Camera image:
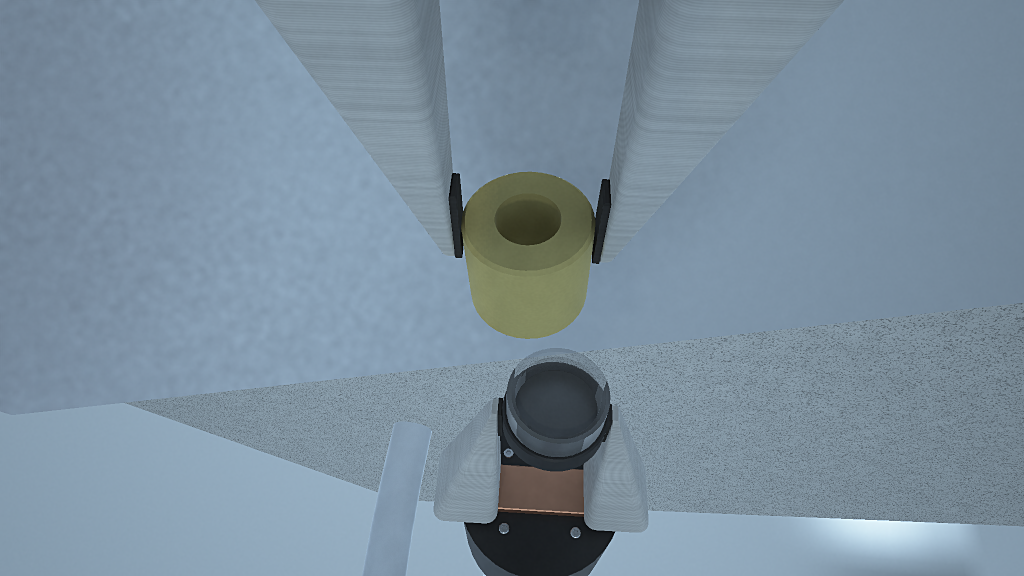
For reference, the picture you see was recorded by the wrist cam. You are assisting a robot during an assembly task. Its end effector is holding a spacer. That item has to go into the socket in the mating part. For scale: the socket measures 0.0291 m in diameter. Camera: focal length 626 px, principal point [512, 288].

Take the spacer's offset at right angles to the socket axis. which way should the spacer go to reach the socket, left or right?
right
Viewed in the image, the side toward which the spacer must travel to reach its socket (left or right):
Right
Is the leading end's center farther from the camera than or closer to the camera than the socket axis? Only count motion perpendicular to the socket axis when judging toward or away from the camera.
Closer
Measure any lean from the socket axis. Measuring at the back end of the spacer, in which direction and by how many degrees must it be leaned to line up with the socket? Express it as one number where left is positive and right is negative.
-2°
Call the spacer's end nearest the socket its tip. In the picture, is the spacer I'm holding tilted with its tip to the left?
No
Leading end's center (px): [528, 287]
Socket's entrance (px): [558, 393]
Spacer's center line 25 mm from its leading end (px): [528, 224]
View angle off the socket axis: 25 degrees
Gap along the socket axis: 6.40 cm
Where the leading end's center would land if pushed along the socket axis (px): [522, 395]
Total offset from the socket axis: 1.21 cm
